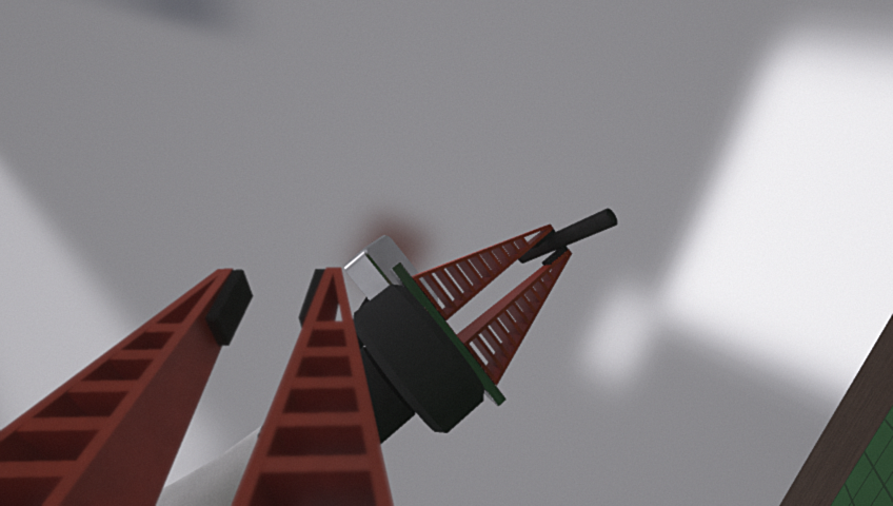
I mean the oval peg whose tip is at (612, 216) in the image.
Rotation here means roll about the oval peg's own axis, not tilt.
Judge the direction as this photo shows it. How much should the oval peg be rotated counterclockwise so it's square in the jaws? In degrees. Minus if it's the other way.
8

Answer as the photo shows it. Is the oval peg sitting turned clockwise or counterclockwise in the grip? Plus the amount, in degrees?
Clockwise, 8°

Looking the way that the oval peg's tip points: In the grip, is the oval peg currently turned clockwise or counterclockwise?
Counterclockwise
